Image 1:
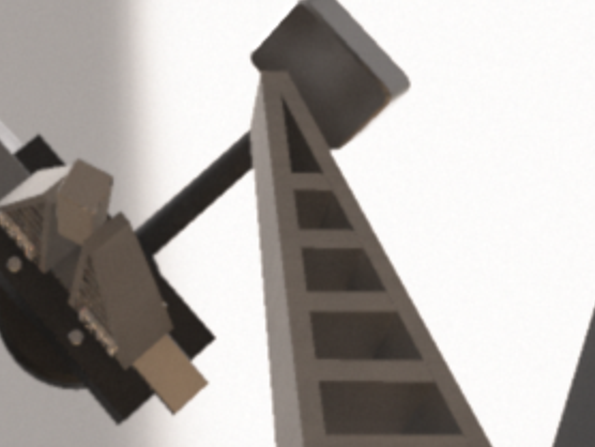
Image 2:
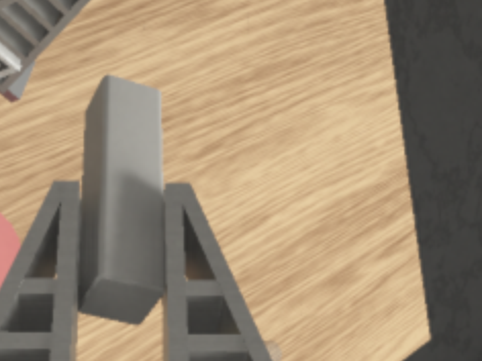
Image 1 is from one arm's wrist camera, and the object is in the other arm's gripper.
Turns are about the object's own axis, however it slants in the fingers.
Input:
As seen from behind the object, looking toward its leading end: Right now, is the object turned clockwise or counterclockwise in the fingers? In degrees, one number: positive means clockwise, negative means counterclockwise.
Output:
21
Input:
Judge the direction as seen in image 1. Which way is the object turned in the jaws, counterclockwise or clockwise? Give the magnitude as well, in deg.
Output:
21 degrees counterclockwise
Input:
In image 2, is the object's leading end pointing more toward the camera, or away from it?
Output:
Away
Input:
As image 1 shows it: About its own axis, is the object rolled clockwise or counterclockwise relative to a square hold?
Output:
Counterclockwise
